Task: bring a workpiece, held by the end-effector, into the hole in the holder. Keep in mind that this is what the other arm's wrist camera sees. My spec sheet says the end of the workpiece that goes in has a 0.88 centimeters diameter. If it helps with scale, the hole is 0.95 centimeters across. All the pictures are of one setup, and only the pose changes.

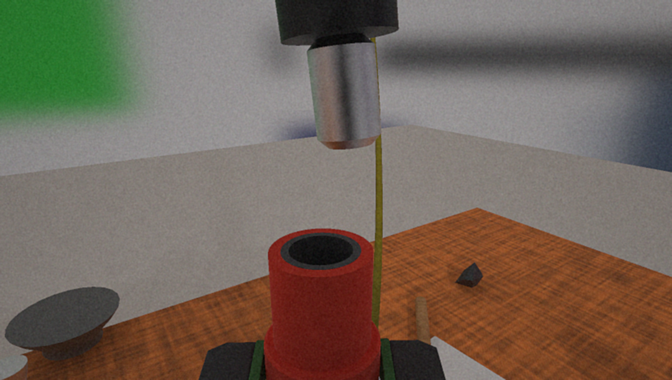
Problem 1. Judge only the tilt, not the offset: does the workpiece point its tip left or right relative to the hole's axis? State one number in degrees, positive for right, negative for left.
6
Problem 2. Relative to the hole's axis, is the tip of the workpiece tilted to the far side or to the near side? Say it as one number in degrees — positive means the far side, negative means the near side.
-2
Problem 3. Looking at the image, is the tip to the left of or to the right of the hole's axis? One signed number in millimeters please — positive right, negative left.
4

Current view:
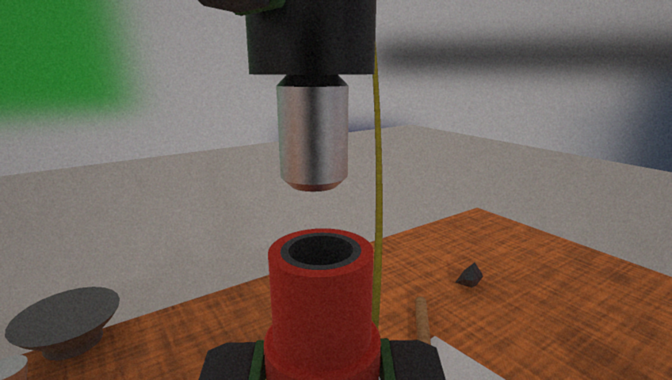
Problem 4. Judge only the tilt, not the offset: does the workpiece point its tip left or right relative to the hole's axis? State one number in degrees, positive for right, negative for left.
0
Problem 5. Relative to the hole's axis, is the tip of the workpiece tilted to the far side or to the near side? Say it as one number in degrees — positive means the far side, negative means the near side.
-1
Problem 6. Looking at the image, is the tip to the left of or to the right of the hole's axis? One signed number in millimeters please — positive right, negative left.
-1

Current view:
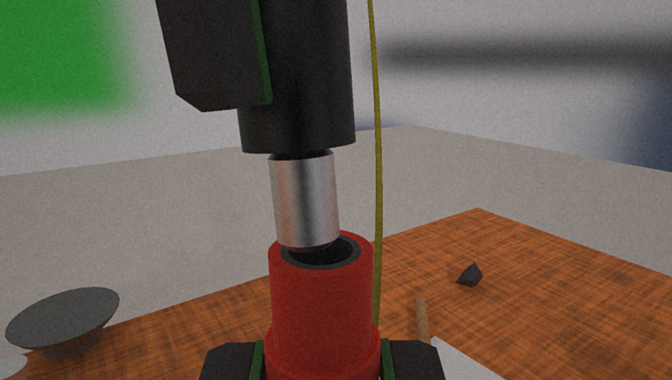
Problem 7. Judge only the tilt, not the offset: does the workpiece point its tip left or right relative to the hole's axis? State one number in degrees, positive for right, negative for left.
4
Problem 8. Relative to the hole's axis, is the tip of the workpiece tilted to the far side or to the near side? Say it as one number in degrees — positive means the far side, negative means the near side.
-6
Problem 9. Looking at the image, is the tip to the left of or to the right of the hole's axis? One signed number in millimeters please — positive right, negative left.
-2

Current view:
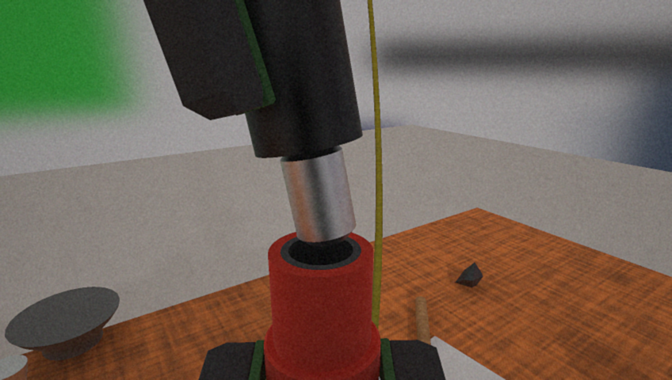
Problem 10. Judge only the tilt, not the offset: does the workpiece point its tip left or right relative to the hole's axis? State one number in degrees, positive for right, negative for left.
10
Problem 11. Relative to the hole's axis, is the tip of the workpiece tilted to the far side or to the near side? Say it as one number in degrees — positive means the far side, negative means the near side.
-4
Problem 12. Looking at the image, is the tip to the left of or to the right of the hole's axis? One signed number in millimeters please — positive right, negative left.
1

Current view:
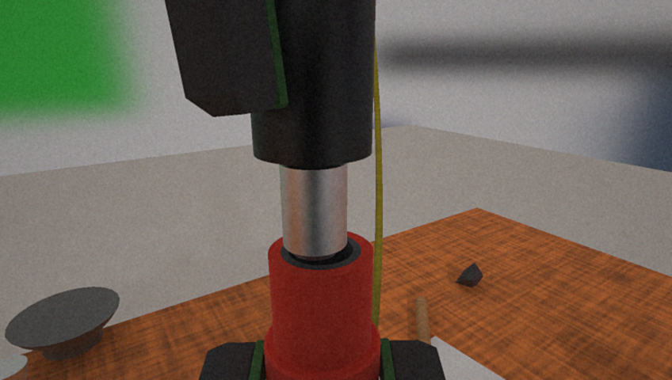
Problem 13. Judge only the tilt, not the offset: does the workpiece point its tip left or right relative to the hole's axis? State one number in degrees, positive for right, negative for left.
0
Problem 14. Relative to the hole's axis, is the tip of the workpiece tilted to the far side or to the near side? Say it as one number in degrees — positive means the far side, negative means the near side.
0
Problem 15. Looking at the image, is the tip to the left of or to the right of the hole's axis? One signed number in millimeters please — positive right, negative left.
-1

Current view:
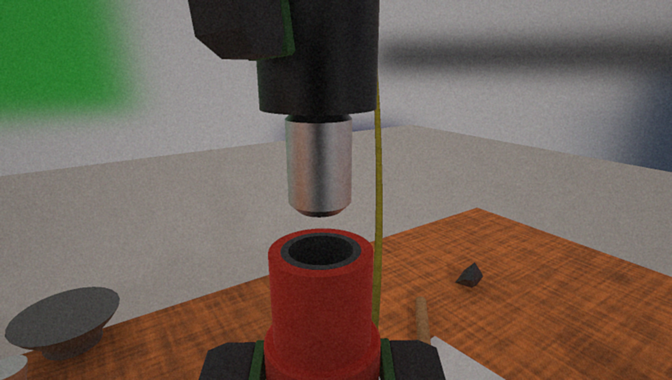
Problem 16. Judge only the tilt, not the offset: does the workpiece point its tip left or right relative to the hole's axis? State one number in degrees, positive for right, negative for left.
0
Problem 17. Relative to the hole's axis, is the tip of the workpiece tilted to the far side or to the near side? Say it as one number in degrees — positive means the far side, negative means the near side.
0
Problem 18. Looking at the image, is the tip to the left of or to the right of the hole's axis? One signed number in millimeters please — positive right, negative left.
0

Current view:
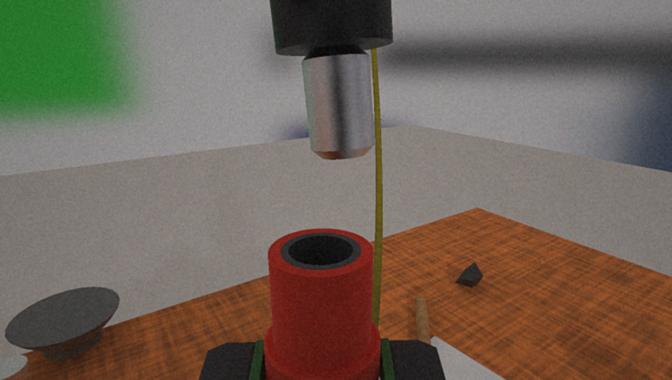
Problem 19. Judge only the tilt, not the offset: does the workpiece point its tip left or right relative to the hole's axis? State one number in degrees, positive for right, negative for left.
5
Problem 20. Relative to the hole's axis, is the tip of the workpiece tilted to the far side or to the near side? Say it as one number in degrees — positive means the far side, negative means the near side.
-4
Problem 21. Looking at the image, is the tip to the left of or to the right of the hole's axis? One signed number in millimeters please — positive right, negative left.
3

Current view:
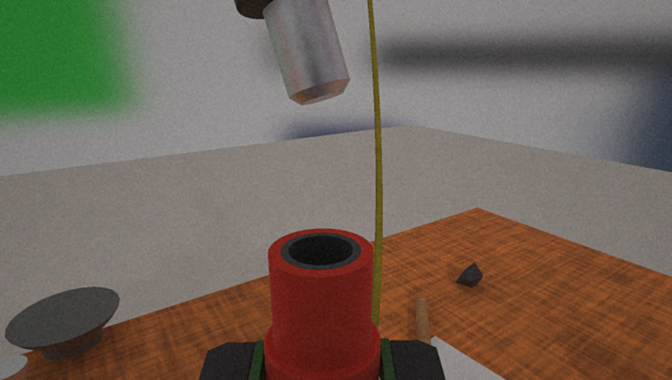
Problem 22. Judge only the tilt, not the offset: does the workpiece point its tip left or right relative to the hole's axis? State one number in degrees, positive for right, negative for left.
16
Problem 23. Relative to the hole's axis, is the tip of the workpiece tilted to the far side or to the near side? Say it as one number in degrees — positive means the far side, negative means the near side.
-11
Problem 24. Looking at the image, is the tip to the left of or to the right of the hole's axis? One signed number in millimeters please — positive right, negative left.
1
